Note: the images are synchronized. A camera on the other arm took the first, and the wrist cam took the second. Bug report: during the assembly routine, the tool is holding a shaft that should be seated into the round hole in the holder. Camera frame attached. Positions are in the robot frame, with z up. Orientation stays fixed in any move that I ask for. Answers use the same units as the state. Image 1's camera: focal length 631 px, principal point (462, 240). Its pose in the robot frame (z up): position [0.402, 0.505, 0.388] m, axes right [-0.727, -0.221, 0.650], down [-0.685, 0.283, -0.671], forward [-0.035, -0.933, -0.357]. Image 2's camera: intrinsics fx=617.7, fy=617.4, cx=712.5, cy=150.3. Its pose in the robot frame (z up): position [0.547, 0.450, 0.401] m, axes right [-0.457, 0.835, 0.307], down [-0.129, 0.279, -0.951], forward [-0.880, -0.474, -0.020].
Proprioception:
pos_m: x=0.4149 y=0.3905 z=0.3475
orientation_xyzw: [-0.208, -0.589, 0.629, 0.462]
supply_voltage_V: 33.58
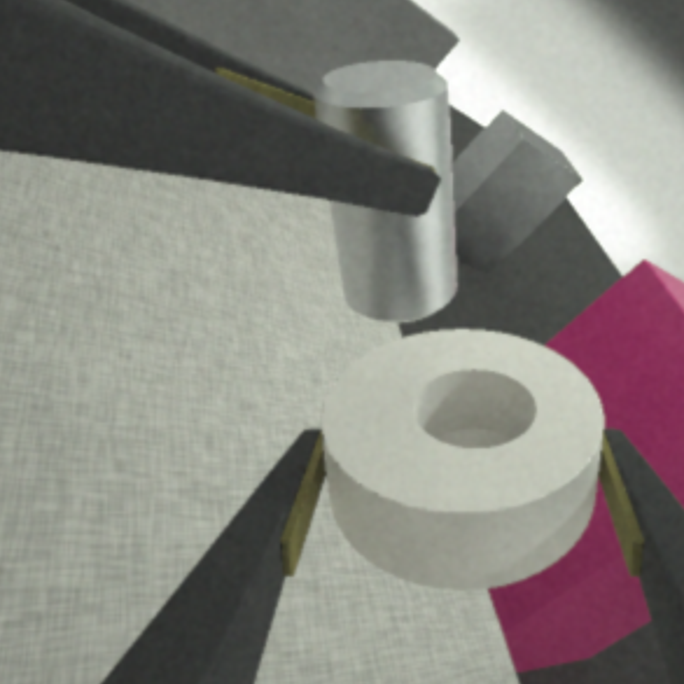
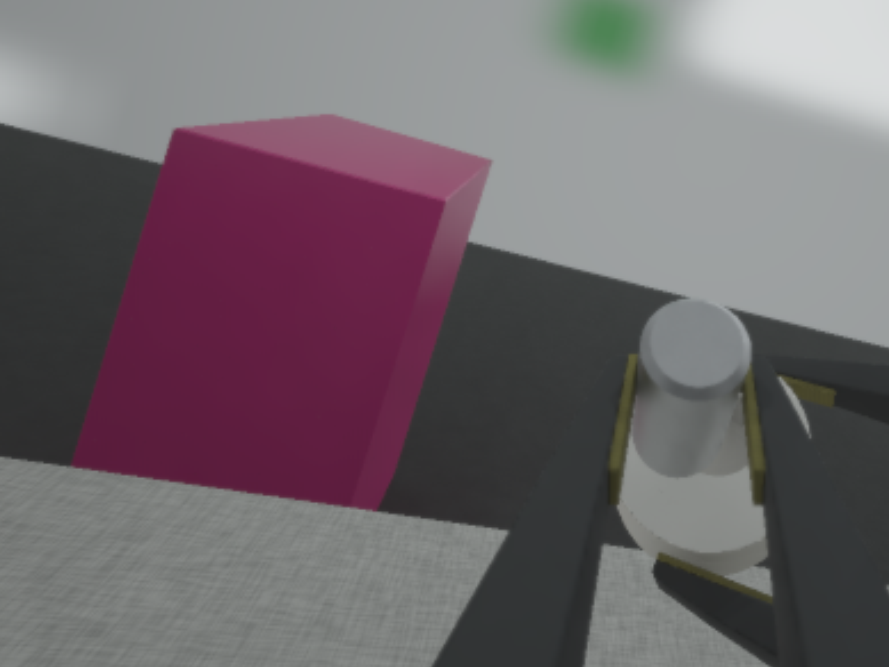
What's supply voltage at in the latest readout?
33.58 V
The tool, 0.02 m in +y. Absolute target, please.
x=0.4149 y=0.4105 z=0.3475
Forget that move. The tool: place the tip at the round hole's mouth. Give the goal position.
x=0.3864 y=0.3905 z=0.3399
